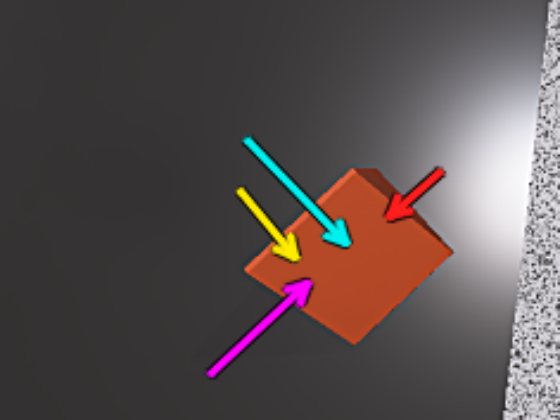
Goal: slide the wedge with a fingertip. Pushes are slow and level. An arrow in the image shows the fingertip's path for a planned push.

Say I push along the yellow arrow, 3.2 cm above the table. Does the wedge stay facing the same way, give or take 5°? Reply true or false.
false
